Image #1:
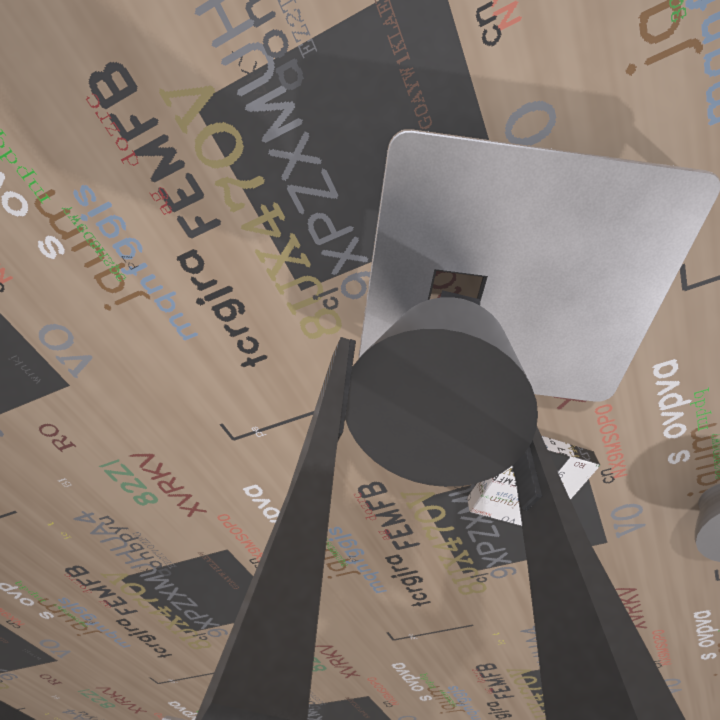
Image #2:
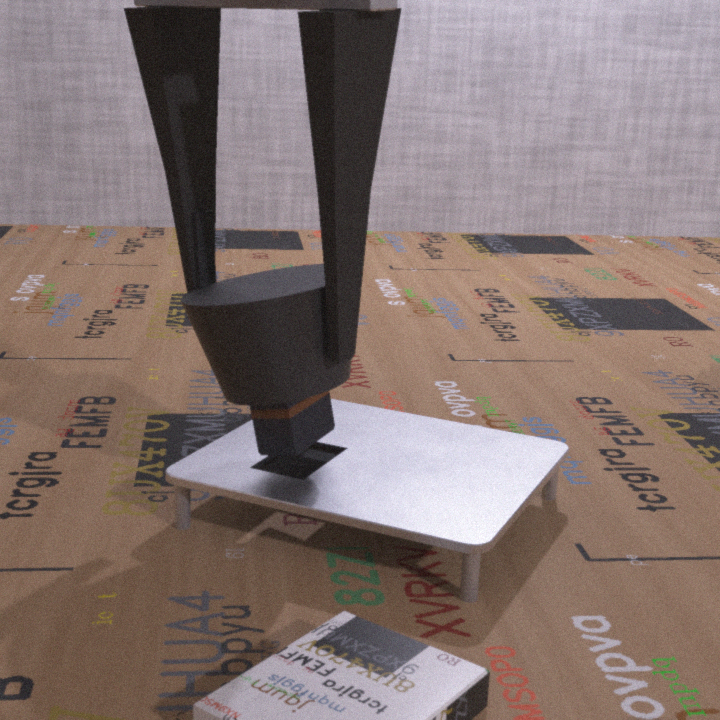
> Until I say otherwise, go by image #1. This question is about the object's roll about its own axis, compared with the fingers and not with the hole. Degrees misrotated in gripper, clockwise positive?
-13°
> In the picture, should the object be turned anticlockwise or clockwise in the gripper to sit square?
clockwise
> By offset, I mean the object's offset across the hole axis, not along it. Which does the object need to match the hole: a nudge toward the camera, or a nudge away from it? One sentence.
It needs a nudge toward the camera.
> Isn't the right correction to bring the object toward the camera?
Yes
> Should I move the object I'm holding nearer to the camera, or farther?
I should move it nearer.
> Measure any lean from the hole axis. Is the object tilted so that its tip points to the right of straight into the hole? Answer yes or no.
yes
